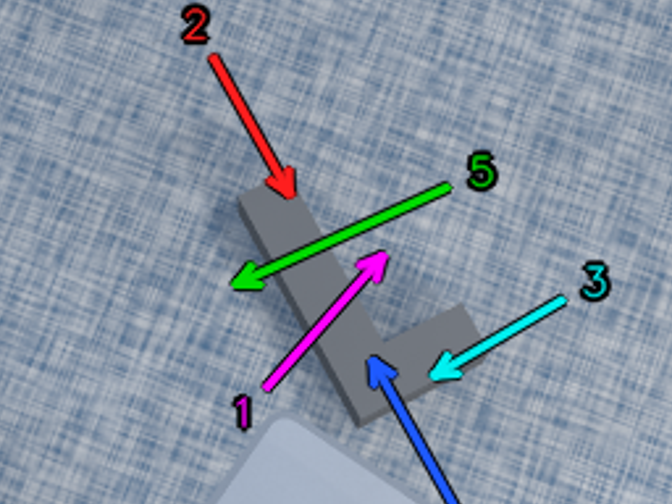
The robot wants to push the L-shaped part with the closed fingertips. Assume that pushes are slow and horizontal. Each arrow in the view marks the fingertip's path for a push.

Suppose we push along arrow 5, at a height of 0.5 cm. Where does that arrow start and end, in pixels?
From (447, 187) to (236, 284)

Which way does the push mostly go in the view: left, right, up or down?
left

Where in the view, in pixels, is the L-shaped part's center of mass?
(350, 314)

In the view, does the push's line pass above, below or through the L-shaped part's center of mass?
Above it

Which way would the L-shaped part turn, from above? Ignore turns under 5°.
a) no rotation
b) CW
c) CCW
c
